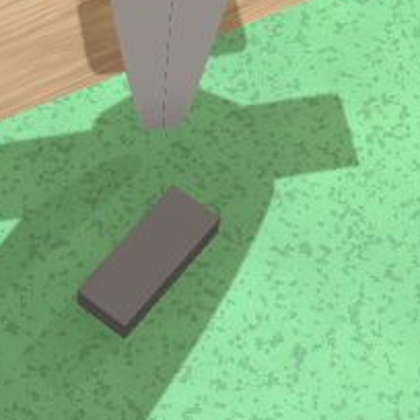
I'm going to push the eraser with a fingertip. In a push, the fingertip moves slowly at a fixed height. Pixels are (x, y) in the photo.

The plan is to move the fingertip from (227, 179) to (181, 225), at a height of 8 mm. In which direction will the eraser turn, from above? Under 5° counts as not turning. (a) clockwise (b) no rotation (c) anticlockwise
b
